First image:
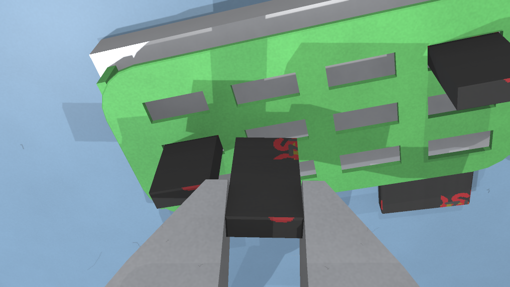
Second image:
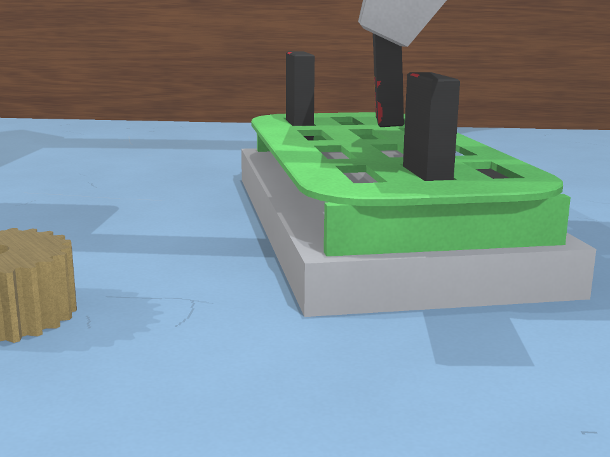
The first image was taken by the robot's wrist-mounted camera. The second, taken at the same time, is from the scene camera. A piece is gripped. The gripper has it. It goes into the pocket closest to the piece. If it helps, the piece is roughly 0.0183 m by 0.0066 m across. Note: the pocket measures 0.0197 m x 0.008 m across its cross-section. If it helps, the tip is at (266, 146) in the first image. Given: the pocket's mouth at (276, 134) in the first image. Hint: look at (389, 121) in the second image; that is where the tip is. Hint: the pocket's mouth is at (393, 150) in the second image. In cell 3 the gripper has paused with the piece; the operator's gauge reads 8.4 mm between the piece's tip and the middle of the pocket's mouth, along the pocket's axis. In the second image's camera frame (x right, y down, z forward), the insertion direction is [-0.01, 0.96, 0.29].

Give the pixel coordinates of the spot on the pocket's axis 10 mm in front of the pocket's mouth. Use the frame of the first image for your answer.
(277, 153)

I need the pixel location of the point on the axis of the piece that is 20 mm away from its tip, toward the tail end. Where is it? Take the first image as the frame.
(265, 186)

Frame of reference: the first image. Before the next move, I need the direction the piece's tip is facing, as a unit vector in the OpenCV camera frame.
[0.03, -0.54, 0.84]

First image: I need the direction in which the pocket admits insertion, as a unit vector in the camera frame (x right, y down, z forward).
[0.03, -0.60, 0.80]

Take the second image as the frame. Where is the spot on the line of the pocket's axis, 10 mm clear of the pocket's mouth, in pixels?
(395, 114)

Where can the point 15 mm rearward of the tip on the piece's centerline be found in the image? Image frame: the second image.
(387, 65)

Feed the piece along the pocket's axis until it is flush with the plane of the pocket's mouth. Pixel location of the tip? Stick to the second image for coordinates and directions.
(388, 152)

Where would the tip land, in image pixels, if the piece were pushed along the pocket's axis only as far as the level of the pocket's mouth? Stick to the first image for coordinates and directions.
(266, 130)

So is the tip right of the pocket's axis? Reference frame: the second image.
no

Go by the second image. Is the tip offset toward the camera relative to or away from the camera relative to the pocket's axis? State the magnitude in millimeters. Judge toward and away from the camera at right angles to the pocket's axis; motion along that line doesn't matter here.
3 mm toward

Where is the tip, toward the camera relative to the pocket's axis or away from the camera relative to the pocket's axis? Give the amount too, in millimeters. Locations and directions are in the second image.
3 mm toward

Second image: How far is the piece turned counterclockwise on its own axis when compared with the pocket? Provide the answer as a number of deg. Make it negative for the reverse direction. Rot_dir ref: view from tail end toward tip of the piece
-13.0

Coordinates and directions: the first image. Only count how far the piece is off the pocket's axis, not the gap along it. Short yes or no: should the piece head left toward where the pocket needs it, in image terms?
No

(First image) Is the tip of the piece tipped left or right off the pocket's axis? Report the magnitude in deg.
0.1° right

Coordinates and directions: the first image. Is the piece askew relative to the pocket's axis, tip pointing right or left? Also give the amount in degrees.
0.1° right
